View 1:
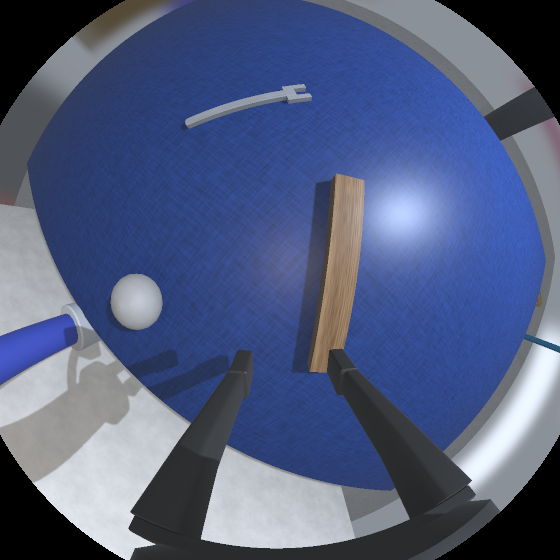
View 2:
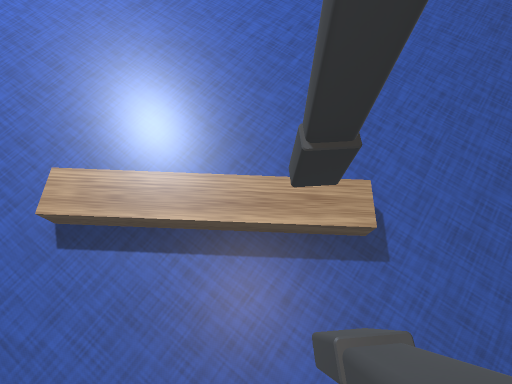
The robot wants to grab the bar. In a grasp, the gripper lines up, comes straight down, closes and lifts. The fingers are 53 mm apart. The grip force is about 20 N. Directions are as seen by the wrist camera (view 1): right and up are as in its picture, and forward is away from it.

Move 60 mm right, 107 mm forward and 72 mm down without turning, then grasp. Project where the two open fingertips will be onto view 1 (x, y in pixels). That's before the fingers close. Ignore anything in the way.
(311, 378) and (349, 375)

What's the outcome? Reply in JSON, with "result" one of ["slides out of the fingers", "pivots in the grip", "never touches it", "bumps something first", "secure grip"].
{"result": "never touches it"}
